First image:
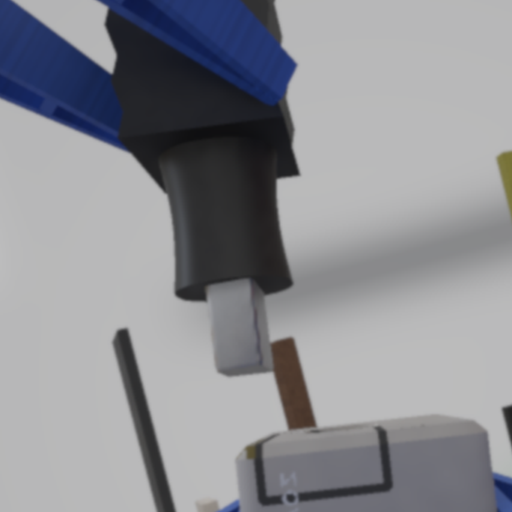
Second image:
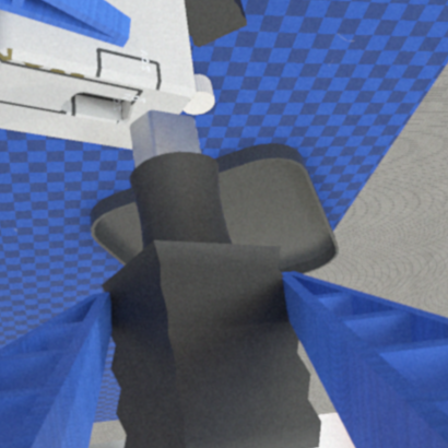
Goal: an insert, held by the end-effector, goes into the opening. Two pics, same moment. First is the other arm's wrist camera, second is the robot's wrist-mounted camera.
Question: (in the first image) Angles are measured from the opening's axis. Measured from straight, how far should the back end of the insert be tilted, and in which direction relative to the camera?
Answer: 3°, toward the camera
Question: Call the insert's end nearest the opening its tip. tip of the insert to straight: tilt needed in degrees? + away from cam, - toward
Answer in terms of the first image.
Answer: +3°
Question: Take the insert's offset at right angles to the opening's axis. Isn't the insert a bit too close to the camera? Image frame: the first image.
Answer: No
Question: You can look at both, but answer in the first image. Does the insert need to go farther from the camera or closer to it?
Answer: Closer to the camera, by 11.0 mm.
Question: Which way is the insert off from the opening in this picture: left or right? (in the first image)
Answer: left
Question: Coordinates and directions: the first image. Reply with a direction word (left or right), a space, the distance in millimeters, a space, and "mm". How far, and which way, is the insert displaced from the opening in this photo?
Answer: left 14.4 mm
